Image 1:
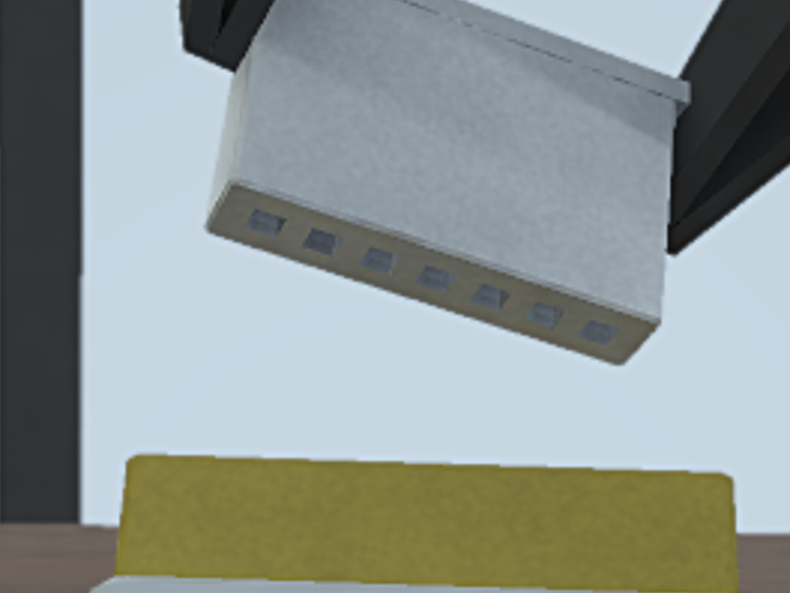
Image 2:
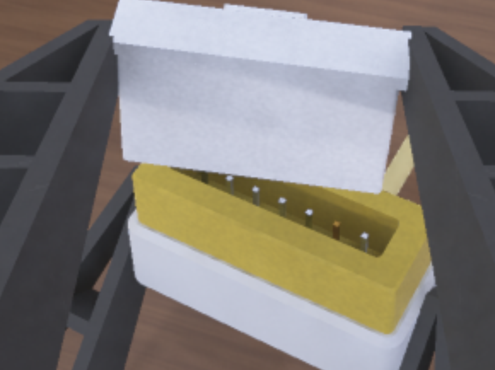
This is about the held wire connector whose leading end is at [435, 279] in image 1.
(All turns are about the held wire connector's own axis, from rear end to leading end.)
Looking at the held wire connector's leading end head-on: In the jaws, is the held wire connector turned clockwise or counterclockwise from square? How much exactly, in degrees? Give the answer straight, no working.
7 degrees counterclockwise
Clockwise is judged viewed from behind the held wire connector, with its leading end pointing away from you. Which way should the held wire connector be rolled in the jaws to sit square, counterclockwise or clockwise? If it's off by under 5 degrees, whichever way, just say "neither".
Counterclockwise
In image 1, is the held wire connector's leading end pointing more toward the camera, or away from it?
Toward
